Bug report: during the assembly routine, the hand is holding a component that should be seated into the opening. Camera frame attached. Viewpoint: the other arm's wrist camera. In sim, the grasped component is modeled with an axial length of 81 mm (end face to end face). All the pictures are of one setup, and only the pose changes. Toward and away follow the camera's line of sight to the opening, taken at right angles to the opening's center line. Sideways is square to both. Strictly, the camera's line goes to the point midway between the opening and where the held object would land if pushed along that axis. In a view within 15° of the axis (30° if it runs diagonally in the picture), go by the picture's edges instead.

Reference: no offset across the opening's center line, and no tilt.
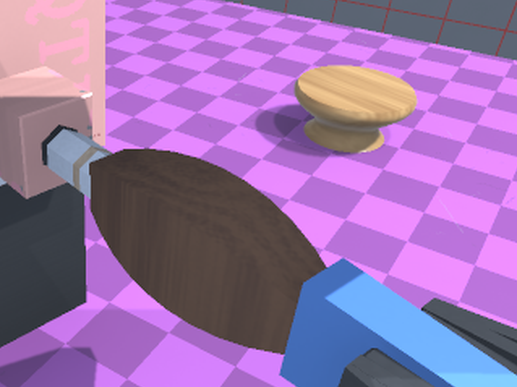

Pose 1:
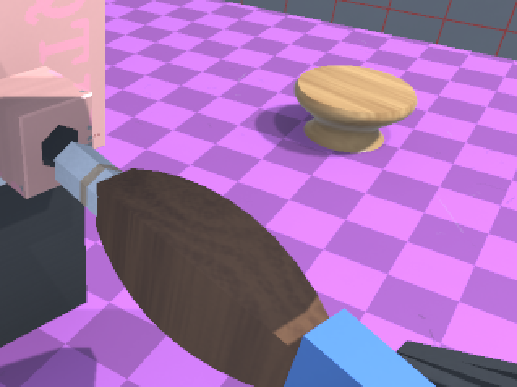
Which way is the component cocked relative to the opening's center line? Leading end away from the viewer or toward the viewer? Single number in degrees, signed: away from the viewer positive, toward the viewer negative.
-2.5
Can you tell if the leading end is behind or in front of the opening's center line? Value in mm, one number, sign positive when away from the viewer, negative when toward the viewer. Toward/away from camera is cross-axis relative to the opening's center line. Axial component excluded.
1
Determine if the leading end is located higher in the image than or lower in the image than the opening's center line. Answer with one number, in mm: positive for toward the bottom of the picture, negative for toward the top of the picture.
1

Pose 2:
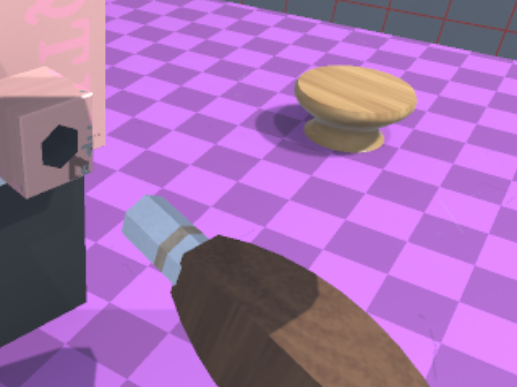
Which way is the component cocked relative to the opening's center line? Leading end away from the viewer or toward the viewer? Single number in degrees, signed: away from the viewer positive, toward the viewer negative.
-9.0
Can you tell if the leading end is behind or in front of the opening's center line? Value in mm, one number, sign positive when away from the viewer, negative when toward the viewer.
1
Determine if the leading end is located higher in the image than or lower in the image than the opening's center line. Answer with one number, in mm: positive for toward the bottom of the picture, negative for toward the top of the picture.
1

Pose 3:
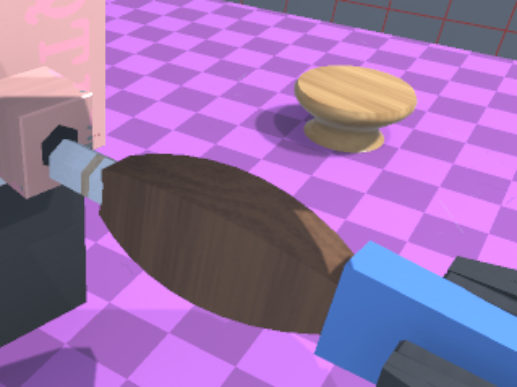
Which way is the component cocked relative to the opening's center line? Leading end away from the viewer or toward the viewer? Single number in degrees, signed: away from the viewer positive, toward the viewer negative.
-7.3
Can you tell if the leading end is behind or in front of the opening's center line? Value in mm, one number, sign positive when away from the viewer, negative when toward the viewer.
2
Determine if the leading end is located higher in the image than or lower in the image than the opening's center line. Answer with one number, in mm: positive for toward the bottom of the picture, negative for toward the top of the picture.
2
